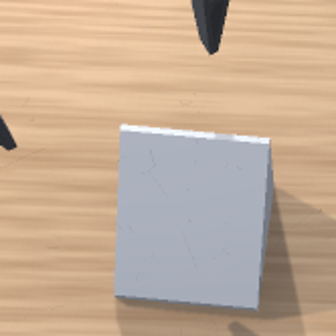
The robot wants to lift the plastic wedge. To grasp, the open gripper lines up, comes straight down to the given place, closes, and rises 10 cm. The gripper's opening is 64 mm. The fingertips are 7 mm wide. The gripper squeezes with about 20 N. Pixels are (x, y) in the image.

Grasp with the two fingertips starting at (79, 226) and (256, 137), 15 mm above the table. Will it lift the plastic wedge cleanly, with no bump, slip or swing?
No.
